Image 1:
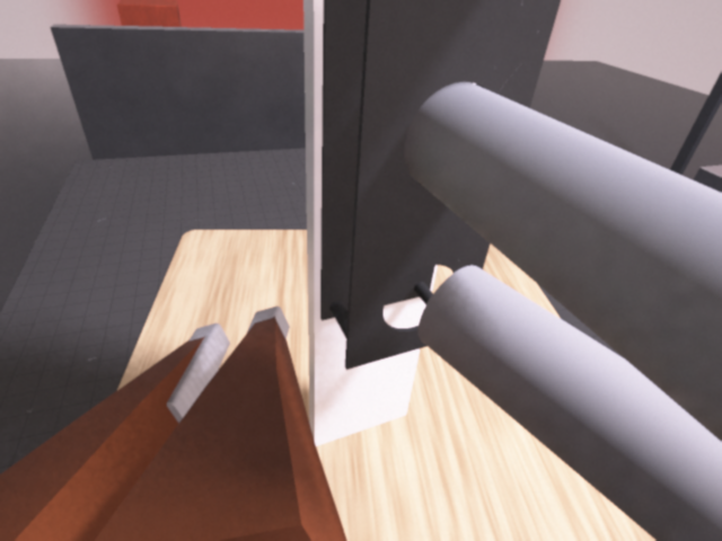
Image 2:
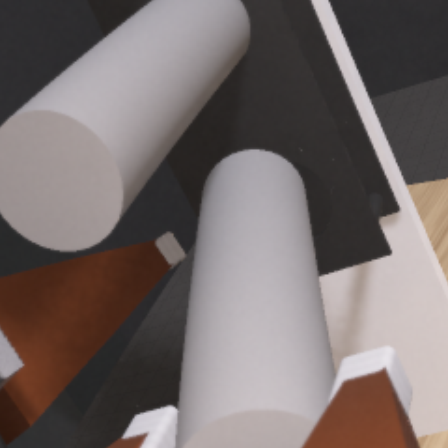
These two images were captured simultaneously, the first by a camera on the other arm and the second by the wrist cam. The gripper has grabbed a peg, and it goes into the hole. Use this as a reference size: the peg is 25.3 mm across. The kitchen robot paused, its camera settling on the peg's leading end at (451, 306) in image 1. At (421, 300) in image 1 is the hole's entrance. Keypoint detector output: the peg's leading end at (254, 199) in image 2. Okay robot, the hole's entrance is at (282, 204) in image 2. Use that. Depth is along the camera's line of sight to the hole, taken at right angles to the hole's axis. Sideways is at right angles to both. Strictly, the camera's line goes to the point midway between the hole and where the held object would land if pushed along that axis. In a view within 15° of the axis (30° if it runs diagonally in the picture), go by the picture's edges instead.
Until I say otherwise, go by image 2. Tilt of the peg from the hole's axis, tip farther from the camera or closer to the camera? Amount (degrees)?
11° farther
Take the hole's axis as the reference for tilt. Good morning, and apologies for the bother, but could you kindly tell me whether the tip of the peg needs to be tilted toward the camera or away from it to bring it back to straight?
Toward
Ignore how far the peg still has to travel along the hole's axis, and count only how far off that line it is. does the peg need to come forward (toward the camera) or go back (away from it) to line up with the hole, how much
back, 6.2 mm
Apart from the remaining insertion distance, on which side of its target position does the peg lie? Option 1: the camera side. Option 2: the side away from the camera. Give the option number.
1
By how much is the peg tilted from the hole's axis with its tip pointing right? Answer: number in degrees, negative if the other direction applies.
-10
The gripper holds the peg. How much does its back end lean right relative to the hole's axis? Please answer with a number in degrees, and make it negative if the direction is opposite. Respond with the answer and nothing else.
10
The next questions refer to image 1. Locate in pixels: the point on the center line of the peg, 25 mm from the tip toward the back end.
(530, 364)
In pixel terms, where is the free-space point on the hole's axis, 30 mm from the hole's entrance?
(478, 371)
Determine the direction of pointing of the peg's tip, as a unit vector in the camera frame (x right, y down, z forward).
[-0.62, -0.50, 0.61]
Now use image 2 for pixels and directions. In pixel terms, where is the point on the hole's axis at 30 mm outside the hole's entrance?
(256, 265)
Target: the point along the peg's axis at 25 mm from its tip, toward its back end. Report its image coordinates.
(254, 241)
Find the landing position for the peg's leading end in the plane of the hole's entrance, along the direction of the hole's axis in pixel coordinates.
(266, 174)
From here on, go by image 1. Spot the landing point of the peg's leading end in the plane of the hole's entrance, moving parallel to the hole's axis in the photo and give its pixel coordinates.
(425, 275)
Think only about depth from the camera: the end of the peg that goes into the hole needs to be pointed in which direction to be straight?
Away from the camera
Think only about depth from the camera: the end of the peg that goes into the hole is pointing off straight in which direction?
Toward the camera
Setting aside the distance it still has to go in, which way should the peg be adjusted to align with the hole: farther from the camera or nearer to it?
Farther
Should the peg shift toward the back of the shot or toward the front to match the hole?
Toward the back
